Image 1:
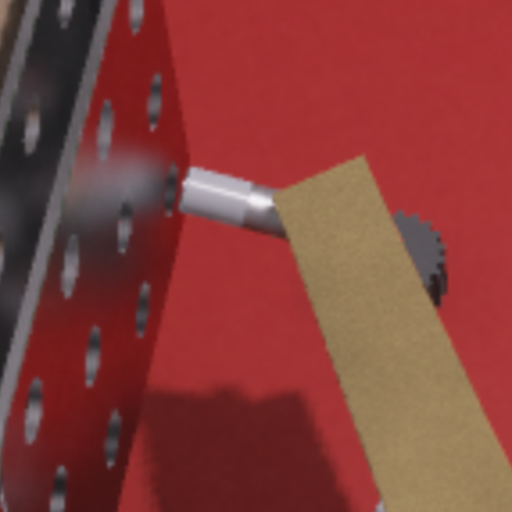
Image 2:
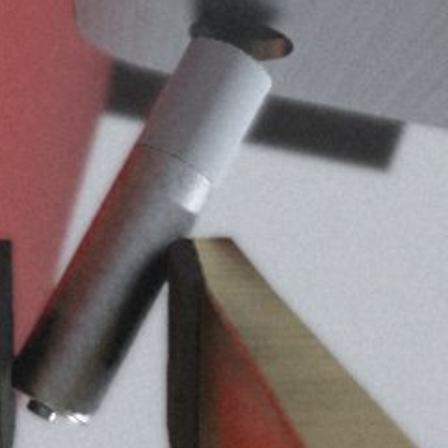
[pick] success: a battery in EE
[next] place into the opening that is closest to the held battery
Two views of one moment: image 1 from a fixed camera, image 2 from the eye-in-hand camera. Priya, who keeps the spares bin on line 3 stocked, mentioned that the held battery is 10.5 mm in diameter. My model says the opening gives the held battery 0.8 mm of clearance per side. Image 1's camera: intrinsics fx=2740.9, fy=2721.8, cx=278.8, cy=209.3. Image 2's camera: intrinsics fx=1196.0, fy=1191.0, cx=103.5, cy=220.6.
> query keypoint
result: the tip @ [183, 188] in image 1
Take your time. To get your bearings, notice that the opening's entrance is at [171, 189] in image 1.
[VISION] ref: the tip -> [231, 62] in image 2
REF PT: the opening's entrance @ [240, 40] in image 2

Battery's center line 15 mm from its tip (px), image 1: [248, 206]
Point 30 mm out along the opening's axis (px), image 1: [304, 201]
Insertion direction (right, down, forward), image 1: [-0.98, -0.09, 0.16]
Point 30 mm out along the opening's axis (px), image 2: [189, 296]
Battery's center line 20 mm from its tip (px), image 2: [149, 213]
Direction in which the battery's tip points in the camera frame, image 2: [0.47, -0.86, 0.19]
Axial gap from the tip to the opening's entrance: 3 mm
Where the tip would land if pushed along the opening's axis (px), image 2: [235, 41]
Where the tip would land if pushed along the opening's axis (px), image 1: [172, 187]

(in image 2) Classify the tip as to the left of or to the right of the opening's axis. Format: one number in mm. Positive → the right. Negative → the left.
-1
